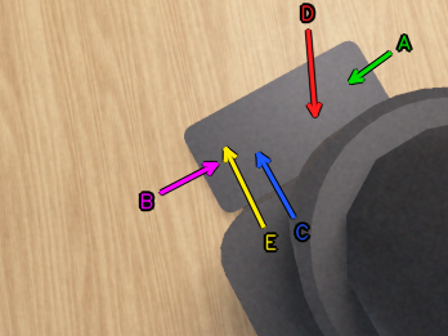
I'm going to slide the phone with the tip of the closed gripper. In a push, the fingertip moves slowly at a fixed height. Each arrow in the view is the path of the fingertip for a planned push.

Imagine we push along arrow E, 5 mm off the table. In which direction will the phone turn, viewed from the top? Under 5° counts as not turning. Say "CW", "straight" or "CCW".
CW
